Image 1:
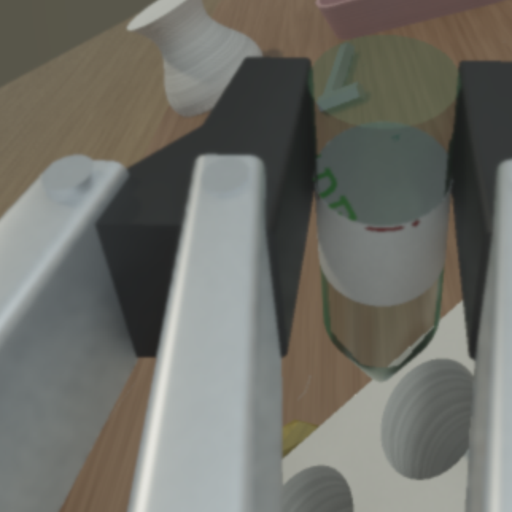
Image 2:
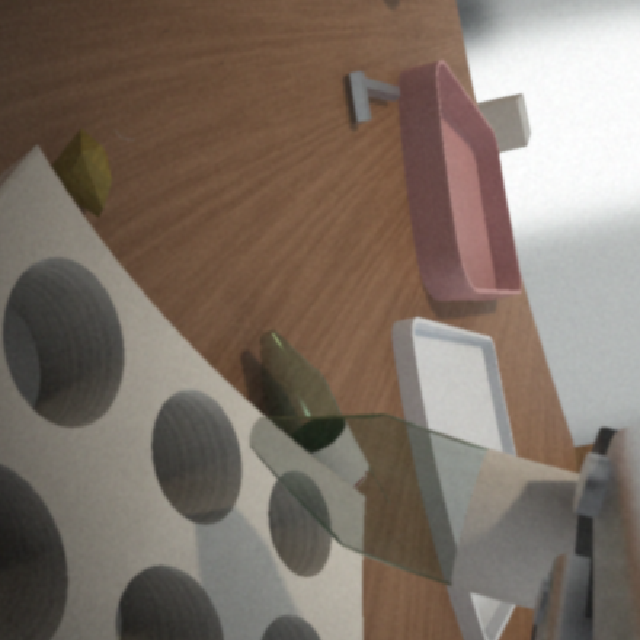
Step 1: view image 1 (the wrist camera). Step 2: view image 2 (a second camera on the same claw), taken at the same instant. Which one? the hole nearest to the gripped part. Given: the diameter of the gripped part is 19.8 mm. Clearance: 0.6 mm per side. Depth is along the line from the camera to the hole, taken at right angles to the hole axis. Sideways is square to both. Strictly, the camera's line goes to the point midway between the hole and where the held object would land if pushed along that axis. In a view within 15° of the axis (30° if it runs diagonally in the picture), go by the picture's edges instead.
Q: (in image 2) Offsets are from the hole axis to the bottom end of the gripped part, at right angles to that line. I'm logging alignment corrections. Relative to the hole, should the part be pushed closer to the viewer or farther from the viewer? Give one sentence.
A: It should be pushed farther from the viewer.
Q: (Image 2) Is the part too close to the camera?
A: Yes.
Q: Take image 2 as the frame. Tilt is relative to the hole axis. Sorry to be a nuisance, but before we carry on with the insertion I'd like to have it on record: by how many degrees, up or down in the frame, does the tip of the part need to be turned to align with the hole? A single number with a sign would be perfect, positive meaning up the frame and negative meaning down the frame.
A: -27°
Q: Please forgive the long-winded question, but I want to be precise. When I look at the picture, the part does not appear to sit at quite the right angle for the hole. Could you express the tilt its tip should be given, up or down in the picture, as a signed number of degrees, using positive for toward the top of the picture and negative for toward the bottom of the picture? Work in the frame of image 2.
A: -27°
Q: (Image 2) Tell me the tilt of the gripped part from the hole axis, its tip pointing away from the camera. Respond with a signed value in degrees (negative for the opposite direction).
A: -11
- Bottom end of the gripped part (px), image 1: (381, 367)
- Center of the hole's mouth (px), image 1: (430, 414)
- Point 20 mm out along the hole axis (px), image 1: (380, 348)
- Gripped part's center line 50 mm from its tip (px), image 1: (383, 165)
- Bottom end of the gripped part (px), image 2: (258, 433)
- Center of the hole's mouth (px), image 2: (200, 456)
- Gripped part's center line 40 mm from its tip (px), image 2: (521, 532)
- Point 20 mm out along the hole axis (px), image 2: (292, 449)
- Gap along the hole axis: 14.6 mm
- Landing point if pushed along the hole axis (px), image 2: (194, 439)
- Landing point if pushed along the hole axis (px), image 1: (417, 414)
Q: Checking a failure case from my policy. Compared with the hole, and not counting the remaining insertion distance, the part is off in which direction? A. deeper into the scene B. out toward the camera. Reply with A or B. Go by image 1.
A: A
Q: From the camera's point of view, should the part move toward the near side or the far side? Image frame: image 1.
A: Toward the near side.
